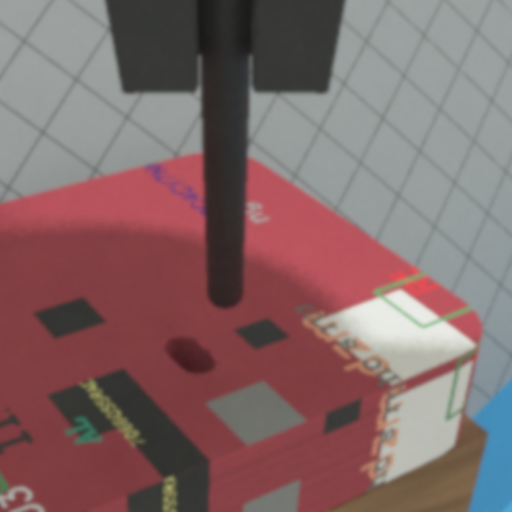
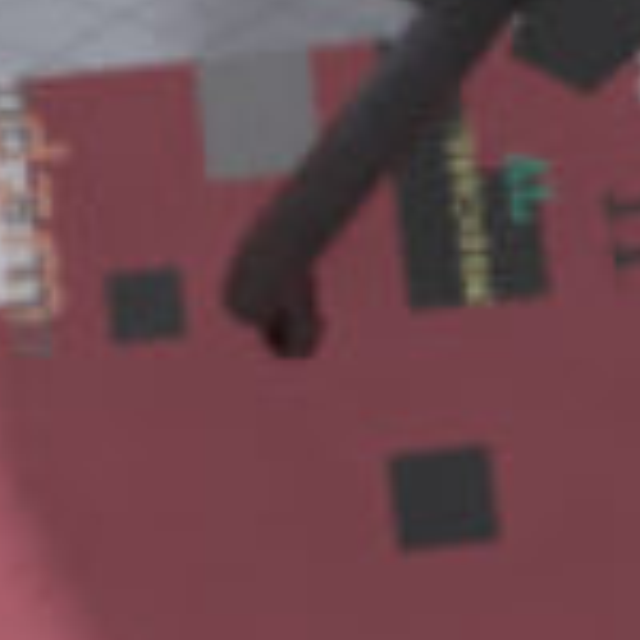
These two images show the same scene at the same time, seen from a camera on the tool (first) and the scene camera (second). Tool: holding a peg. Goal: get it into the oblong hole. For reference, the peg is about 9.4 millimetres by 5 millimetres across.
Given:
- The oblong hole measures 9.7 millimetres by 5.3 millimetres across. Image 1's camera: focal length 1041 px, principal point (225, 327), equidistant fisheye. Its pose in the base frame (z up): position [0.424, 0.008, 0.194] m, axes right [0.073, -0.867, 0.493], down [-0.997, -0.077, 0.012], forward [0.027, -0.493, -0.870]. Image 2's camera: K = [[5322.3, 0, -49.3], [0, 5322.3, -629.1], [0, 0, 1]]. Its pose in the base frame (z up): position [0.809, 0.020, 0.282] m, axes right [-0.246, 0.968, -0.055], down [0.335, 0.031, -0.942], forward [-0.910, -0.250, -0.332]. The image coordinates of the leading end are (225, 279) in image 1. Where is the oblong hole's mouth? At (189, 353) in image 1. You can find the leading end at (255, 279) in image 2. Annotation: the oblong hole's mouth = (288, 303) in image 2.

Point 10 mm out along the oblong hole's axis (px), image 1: (191, 296)
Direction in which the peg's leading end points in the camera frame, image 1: [0.00, 0.43, 0.90]
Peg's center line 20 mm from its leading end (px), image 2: (347, 162)
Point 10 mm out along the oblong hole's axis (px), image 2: (305, 300)
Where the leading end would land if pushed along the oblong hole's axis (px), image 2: (235, 284)
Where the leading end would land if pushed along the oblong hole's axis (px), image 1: (222, 352)
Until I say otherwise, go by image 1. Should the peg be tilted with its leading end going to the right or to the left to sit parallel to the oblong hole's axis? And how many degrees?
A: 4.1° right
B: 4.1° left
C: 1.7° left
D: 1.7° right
C
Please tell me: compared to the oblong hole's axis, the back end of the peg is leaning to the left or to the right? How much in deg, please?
Left, 1.7°
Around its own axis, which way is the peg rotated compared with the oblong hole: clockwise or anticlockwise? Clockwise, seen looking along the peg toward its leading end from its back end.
Clockwise
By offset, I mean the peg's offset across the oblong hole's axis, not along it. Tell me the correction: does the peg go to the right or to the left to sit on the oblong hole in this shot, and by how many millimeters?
To the left, 4.7 millimeters
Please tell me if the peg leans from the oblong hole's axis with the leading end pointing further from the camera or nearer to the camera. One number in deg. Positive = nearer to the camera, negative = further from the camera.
-29.8
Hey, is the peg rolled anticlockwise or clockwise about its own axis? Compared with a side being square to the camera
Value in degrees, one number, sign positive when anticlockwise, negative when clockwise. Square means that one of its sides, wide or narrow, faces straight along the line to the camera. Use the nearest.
0.0
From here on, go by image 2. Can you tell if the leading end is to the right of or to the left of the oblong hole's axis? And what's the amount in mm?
Left, 4.5 mm
